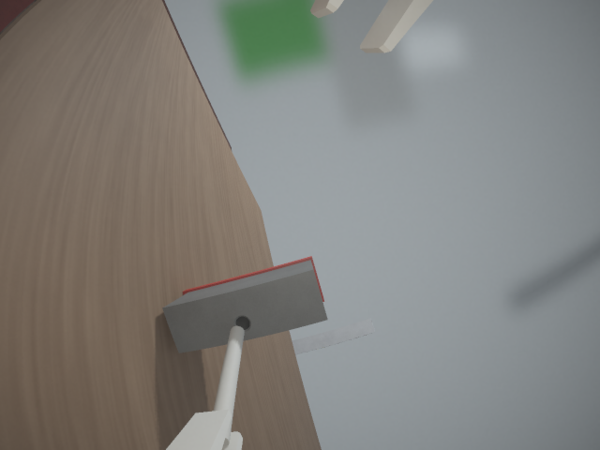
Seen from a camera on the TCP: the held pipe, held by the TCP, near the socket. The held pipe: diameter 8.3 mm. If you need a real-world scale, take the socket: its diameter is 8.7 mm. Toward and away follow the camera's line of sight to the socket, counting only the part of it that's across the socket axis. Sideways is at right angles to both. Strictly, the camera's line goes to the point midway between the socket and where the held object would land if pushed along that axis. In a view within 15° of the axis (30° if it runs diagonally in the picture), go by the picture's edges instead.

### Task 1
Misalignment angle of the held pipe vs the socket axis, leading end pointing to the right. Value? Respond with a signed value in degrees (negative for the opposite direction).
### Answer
-11
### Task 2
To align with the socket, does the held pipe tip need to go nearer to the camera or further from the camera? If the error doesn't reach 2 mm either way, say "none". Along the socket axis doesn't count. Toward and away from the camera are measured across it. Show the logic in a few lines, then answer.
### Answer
Leading end at (237, 331), socket at (242, 323)
Gap along the axis ≈ 4.8 mm
Pushed straight in, it lands at (239, 329)
Its miss has a component of 6.3 px further from the camera
Scale that way ≈ 1.51 px/mm
Offset = 6.3 / 1.51 = 4.2 mm
So: nearer
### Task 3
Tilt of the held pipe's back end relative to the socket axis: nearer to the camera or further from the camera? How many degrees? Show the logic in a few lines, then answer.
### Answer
Leading end at (237, 331)
50 mm back along its center line: (226, 392)
If it were straight, that would be at (214, 370)
The difference has a component of 14.7 px further from the camera
At about 1.81 px/mm, that's 14.7 / 1.81 = 8.1 mm
Its back end leans asin(8.1 / 50) = 9° that way, so its leading end points nearer to the camera
So: further, 9 degrees
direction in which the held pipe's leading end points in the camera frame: [-0.08, -0.23, 0.97]
